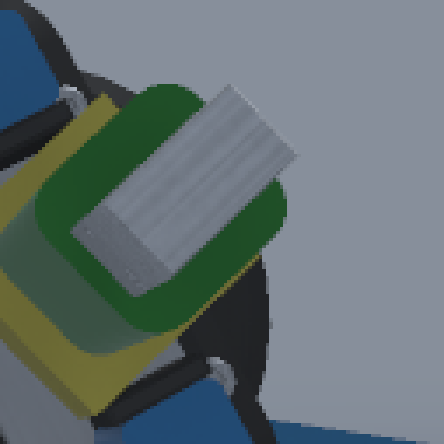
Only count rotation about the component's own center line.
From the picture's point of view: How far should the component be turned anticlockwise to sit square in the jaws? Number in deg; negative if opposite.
-15
